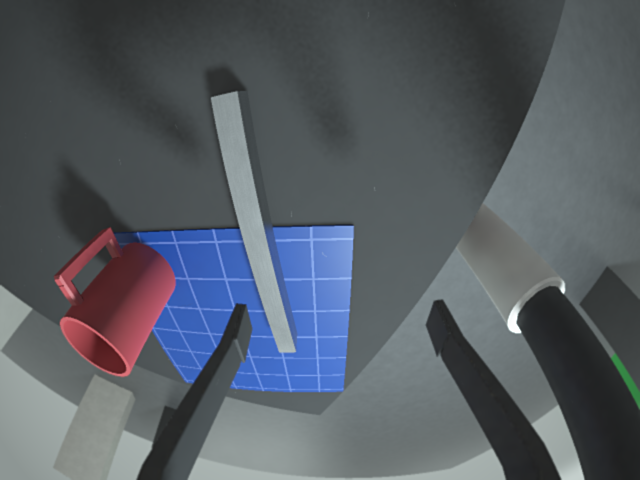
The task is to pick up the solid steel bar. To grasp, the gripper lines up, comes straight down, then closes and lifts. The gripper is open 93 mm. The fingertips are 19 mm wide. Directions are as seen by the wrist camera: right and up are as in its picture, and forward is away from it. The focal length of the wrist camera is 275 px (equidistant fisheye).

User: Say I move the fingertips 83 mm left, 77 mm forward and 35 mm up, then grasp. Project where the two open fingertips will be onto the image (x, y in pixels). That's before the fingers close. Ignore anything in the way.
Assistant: (178, 244) and (286, 243)

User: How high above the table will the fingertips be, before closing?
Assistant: 11 mm

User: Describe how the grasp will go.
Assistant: It's held firmly, and lifts cleanly.

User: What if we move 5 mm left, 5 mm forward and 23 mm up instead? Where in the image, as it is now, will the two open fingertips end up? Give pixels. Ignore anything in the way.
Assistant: (242, 270) and (419, 268)

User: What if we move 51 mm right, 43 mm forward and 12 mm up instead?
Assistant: (342, 280) and (470, 275)

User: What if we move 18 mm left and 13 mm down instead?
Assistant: (218, 338) and (394, 338)
